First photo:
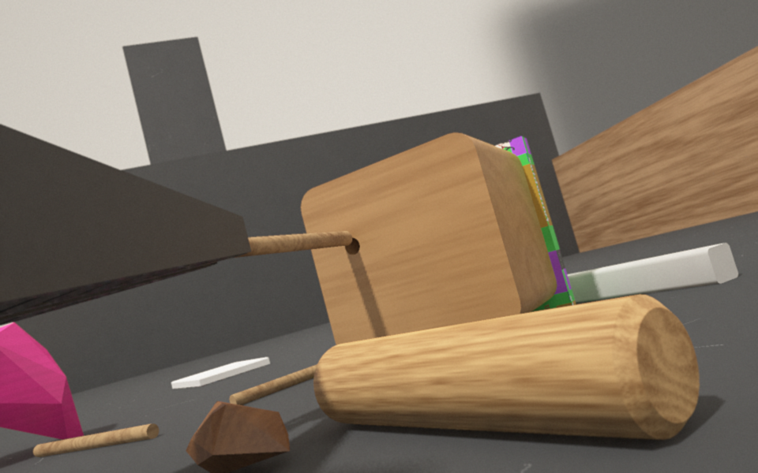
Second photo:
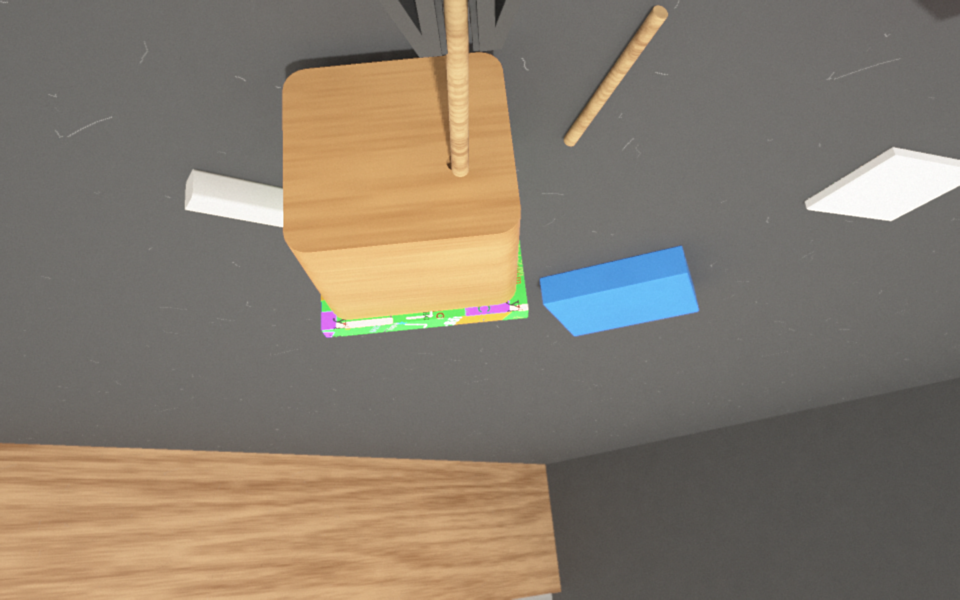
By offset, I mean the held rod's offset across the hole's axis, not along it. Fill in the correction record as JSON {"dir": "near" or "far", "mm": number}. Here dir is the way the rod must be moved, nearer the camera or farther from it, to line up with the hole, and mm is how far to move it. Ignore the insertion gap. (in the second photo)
{"dir": "far", "mm": 2.9}
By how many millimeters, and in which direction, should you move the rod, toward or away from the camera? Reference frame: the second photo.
2.9 mm away from the camera
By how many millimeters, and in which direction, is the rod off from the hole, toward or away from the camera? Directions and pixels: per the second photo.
2.9 mm toward the camera
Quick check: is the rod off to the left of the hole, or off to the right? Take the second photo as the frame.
It's off to the right.
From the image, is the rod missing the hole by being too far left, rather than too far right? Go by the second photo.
No
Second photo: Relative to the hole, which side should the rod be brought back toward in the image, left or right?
Left
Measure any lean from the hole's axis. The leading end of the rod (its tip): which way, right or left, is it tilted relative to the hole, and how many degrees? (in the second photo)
Left, 2.2°
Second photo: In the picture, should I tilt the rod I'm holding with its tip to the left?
No
